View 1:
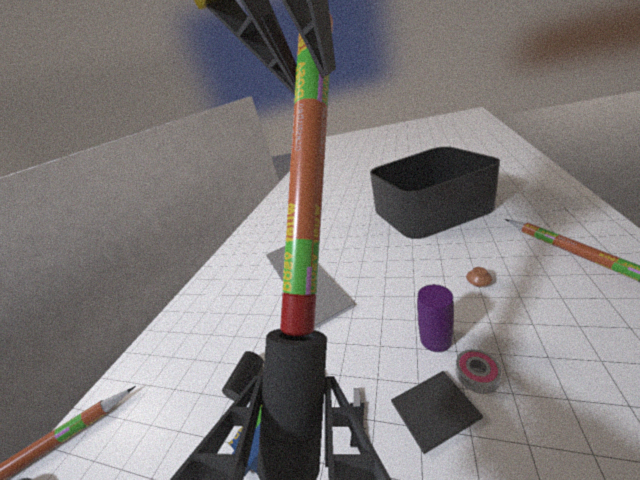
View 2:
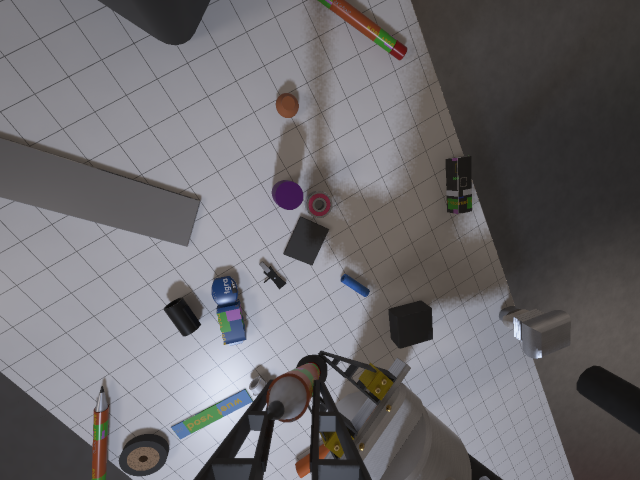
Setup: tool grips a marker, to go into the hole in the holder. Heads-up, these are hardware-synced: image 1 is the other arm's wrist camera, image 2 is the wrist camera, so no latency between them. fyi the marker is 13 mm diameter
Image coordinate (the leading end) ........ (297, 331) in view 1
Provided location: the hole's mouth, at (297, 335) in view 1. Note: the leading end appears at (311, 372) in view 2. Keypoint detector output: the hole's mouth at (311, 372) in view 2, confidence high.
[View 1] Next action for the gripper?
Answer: It's lined up and straight, so push it straight in.
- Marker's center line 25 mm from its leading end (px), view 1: (301, 264)
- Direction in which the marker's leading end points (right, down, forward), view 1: [-0.06, 1.00, -0.04]
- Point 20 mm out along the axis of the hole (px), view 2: (309, 374)
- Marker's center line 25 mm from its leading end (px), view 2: (308, 374)
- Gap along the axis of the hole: 1.5 mm
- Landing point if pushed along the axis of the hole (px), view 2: (311, 372)
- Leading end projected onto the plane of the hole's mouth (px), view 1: (296, 335)
